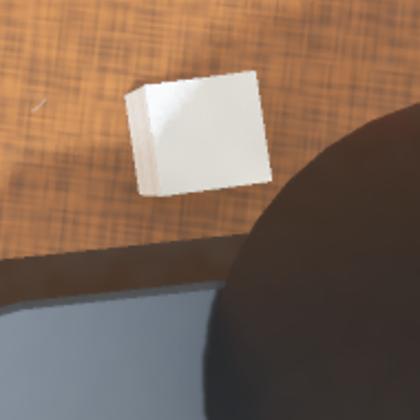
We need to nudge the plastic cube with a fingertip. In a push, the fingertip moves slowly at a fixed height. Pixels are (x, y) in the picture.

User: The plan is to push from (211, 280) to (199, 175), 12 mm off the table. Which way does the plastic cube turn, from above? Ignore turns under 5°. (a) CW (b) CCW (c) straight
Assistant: c
